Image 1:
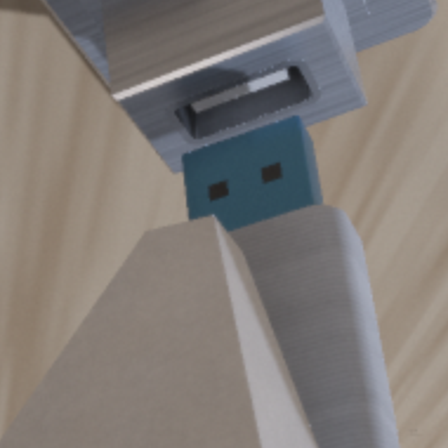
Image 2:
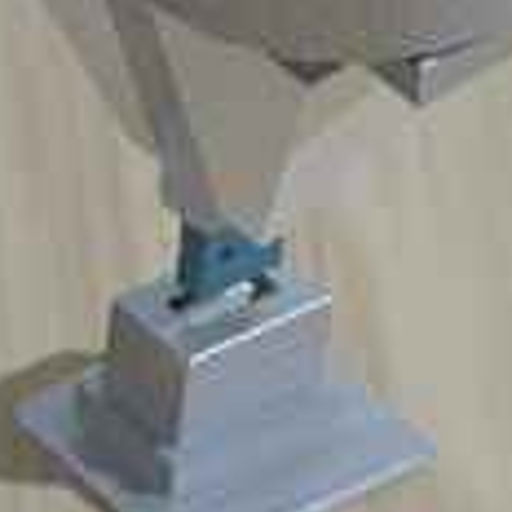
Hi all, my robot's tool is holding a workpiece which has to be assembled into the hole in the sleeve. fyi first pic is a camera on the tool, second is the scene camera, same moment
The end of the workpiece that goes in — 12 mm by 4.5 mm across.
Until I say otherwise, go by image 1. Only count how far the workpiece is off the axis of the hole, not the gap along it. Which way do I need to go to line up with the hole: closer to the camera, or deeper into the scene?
Closer to the camera.
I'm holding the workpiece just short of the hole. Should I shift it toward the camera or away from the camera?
I should shift it toward the camera.
